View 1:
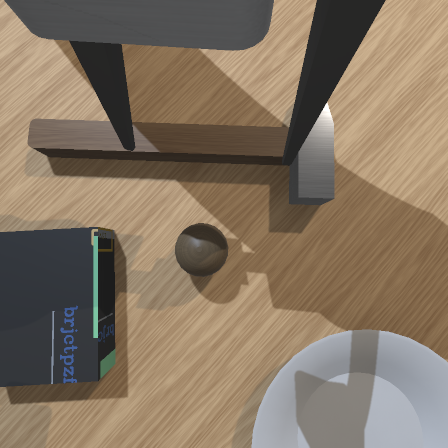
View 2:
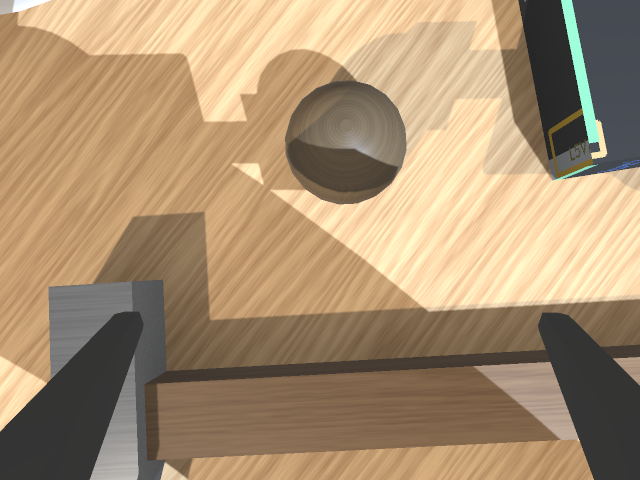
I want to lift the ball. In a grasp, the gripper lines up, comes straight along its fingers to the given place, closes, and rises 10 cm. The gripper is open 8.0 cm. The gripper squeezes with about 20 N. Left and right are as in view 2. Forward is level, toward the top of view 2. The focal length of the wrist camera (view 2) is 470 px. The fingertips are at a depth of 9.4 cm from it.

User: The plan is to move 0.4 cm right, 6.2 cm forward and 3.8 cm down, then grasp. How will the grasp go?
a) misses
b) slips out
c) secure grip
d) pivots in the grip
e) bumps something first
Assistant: b

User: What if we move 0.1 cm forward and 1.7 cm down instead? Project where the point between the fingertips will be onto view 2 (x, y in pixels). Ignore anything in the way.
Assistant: (337, 308)

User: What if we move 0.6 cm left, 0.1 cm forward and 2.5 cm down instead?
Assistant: (315, 302)

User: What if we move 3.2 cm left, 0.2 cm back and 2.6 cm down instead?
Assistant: (214, 314)

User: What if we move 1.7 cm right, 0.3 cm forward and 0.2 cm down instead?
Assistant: (423, 302)

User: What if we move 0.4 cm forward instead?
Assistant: (337, 297)

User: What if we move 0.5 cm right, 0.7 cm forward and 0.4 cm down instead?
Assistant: (361, 284)

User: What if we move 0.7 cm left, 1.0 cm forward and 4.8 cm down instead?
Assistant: (315, 269)

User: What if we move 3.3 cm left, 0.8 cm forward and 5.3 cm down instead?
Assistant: (233, 273)
